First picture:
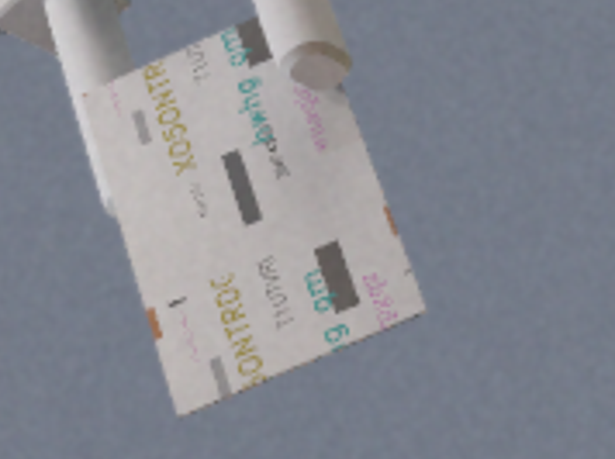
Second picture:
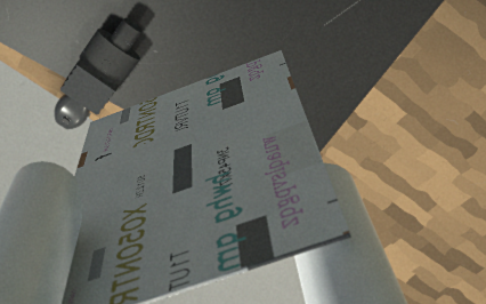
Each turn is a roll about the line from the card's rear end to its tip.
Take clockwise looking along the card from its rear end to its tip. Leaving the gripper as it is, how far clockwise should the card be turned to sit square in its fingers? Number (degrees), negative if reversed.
22
